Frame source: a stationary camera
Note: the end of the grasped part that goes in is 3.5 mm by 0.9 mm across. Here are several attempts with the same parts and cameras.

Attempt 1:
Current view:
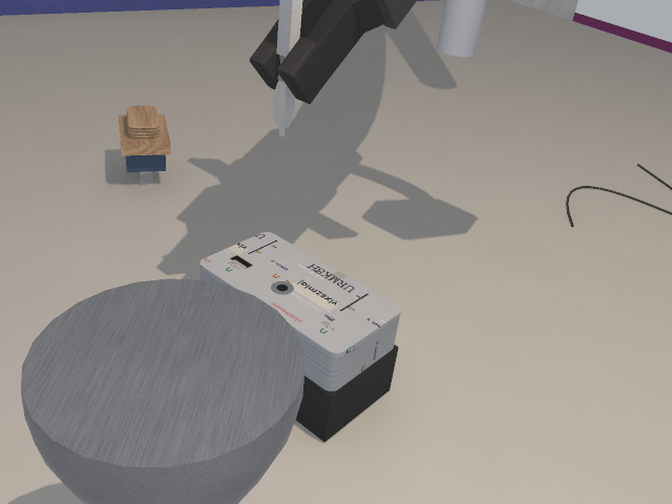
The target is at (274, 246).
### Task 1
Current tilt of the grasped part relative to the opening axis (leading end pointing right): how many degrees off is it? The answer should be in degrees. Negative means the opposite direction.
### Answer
0

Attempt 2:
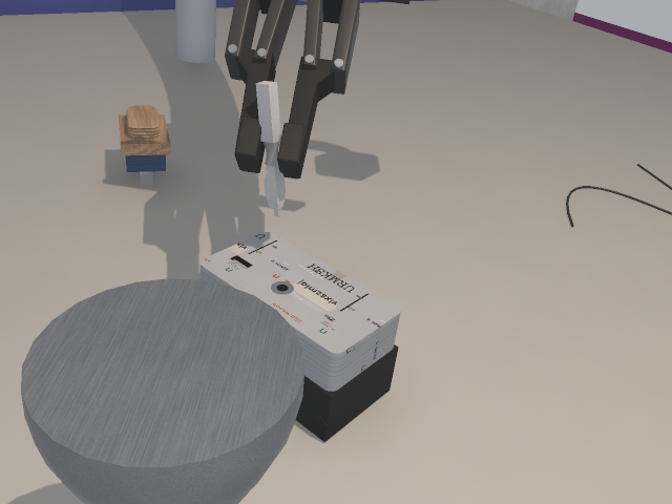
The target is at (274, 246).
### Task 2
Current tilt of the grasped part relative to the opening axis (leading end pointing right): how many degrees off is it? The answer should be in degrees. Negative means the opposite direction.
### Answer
8

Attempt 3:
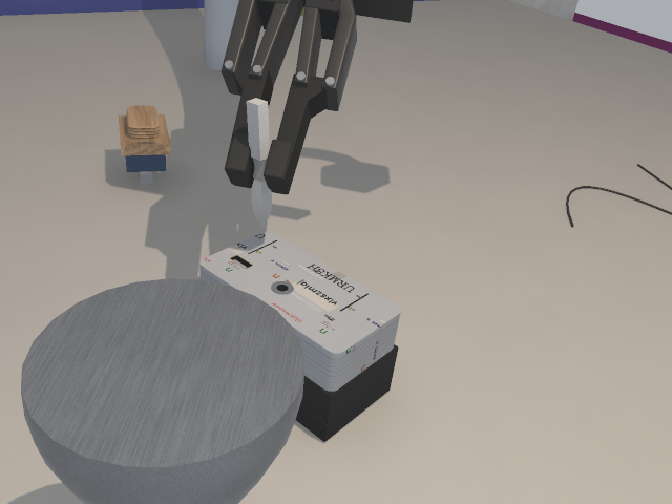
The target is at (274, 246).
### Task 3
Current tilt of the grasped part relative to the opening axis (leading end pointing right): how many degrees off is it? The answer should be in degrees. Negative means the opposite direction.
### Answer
5

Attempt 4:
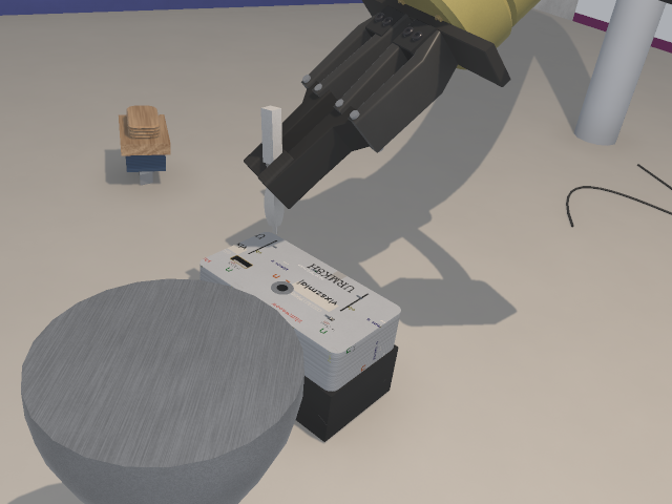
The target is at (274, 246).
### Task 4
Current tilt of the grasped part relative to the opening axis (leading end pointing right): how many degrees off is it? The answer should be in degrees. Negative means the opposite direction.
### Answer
5

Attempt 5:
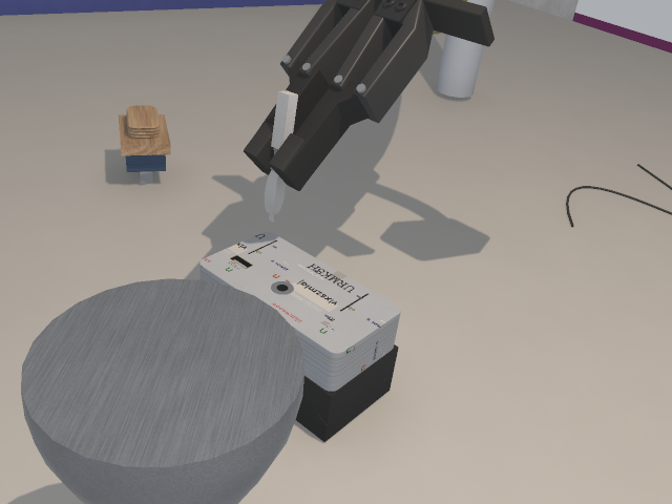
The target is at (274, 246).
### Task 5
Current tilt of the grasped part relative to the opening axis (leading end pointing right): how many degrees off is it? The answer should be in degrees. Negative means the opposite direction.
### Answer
-4

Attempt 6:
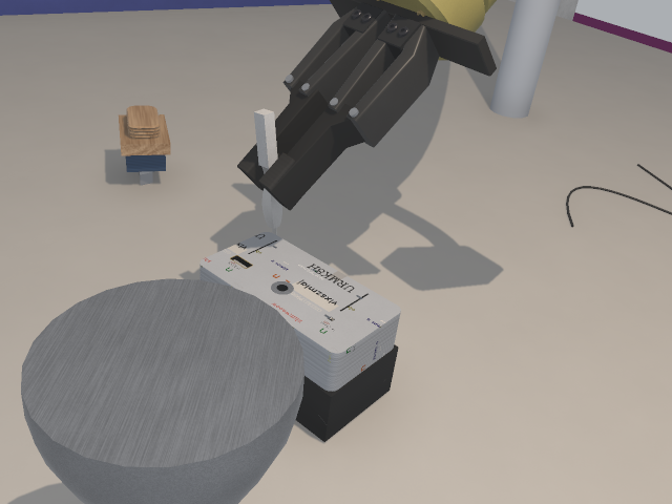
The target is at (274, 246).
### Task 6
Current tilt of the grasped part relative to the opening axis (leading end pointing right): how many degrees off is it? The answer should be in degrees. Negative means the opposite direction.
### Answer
8

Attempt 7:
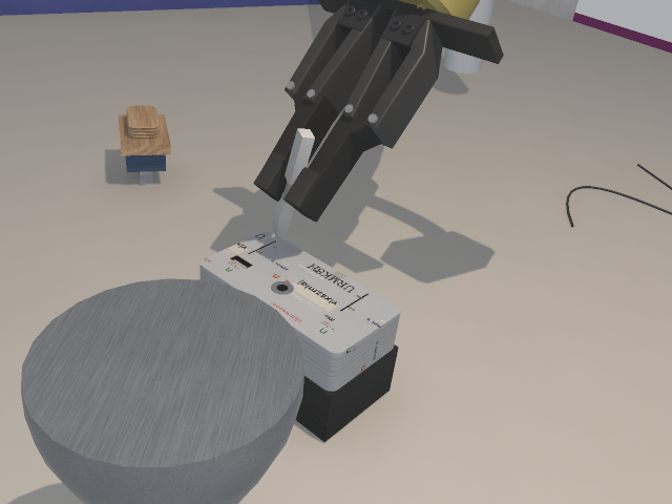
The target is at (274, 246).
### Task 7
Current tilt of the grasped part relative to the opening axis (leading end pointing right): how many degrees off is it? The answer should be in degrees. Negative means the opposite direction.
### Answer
-9

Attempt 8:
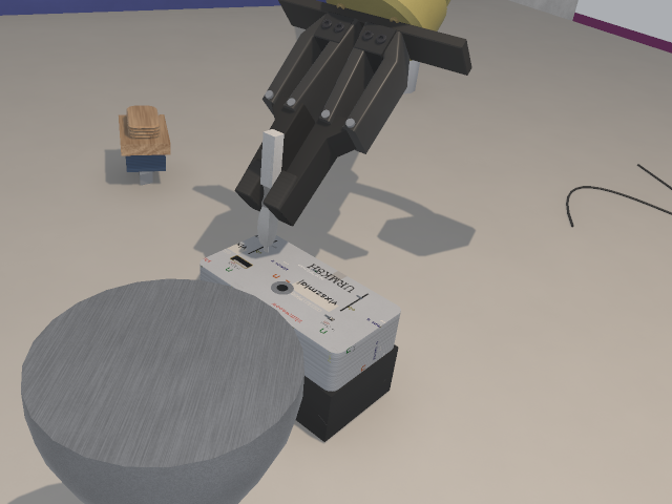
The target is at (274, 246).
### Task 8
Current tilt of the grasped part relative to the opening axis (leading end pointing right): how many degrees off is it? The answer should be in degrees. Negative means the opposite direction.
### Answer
0
